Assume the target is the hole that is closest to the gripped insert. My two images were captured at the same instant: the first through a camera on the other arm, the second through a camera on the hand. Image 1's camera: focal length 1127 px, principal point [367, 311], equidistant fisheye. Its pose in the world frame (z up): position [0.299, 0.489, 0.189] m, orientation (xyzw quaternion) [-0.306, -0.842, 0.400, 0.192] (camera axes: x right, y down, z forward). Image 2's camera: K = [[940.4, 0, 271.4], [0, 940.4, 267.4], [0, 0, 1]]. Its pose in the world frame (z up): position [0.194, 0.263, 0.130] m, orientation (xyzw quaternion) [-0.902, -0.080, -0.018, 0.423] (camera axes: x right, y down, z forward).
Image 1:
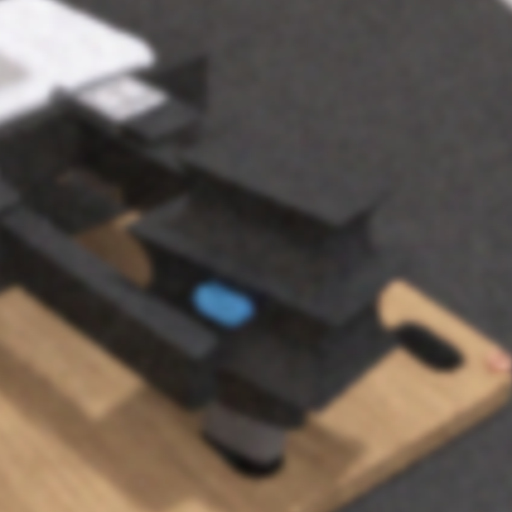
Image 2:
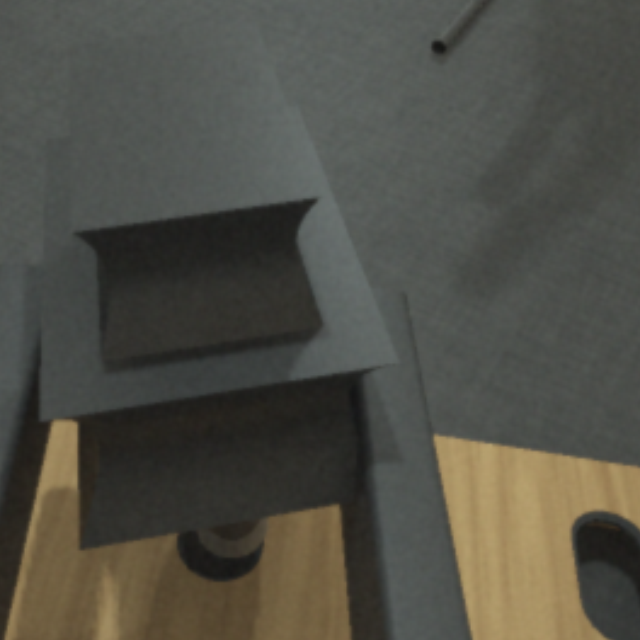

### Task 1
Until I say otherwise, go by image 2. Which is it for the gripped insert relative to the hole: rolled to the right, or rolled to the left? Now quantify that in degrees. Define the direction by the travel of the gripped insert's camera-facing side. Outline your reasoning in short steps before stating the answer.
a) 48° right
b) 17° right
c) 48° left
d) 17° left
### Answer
Across its tip, its midline runs from [196, 506] to [260, 495]
Matched to the hole, that would run from [196, 498] to [260, 503]
So it's rolled about 17° to the right
Answer: b

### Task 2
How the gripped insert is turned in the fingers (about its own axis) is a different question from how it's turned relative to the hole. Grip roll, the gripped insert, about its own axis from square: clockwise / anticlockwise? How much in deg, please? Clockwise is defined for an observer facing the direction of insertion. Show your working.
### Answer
Across its tip, its midline runs from [196, 506] to [260, 495]
Square in the fingers, that would run from [195, 502] to [260, 499]
So it's rolled about 9° anticlockwise
Answer: 9° anticlockwise

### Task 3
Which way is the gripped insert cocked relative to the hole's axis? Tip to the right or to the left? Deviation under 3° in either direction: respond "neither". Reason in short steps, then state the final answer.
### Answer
Tip at [228, 500]
50 mm back along its center line: [193, 231]
If it were straight, that would be at [259, 236]
The difference has a component of 65.7 px to the left
At about 8.8 px/mm, that's 65.7 / 8.8 = 7.5 mm
Its top leans asin(7.5 / 50) = 9° that way, so its tip points to the right
Answer: right

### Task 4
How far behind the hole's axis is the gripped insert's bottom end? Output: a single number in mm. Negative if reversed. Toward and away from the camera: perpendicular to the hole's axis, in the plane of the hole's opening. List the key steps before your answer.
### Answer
Image 2: tip at [228, 500], hole at [225, 512]
Image 1: tip at [242, 437], hole at [242, 446]
Let g be the gap along the axis, d the offset away from image 2's camera, and s the offset to the right in image 2
s ≈ 0.1 mm
In image 2 it looks 1.7 mm out along the axis: 0.58 g + 0.82 d = 1.7
In image 1 it looks 2.1 mm out along the axis: 0.71 g - 0.52 d - 0.47 s = 2.1
Solving: g = 3.0 mm, d = 0.0 mm
Answer: 0.0

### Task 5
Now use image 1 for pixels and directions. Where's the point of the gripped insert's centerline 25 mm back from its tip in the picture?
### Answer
[256, 345]

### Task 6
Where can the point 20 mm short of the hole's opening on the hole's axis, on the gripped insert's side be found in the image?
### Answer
[243, 380]

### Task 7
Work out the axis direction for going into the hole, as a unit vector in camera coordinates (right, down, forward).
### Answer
[-0.08, 0.79, 0.61]

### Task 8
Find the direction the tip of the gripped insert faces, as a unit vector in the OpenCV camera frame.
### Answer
[-0.18, 0.84, 0.51]

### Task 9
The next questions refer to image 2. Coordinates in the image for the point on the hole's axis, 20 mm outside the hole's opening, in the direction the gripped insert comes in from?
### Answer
[235, 425]

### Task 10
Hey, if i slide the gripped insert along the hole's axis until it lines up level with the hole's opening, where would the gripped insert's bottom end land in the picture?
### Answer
[226, 512]

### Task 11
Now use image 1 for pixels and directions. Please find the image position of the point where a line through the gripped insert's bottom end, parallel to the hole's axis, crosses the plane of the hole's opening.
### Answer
[242, 447]
